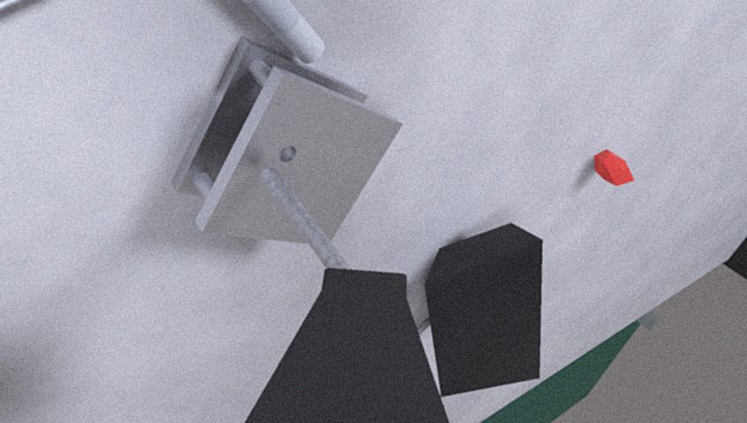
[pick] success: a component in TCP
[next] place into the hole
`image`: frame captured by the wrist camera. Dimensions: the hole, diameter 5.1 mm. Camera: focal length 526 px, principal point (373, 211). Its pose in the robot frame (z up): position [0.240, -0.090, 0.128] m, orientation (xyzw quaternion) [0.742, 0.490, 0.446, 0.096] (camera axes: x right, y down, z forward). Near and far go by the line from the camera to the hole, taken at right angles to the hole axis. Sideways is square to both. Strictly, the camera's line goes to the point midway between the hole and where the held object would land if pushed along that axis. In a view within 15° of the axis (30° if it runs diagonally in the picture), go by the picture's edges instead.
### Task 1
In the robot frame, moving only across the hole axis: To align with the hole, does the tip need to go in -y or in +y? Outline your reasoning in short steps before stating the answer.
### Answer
Move right ≈ 7.1 mm, along [-0.28, 0.96, 0.00]
Move away from the camera ≈ 2.7 mm, along [0.96, 0.28, 0.00]
y: 7.1 × 0.96 + 2.7 × 0.28 = 7.6 mm
Final answer: +y
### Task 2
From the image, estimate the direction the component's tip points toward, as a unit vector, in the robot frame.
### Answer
[-0.02, 0.04, -1.00]
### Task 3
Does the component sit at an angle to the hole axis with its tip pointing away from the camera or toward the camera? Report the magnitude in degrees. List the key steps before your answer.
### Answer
If it were straight, the component would be seen about 43° from end-on
It's seen about 44° from end-on
Its back end leans 44 - 43 = 1° away from the camera, so its tip points toward the camera
Final answer: 1 deg toward
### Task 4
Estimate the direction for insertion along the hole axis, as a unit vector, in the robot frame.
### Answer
[0.00, 0.00, -1.00]
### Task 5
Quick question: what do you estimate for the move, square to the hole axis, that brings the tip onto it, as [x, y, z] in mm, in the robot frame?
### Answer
[0.7, 7.5, 0.0]
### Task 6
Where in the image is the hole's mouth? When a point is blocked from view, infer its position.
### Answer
(287, 154)
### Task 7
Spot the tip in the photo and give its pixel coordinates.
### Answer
(264, 168)
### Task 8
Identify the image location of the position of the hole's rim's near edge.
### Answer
(283, 148)
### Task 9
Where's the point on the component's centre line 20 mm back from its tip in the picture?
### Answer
(299, 215)
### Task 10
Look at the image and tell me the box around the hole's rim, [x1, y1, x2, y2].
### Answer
[279, 146, 296, 162]
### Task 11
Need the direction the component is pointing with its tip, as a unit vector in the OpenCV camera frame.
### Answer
[-0.54, -0.61, 0.58]
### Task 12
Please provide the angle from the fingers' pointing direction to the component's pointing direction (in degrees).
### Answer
36
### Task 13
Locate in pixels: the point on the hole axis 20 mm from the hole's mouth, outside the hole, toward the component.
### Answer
(326, 196)
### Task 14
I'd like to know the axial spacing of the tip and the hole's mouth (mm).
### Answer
1.3
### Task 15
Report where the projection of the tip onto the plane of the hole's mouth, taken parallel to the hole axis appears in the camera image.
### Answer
(262, 165)
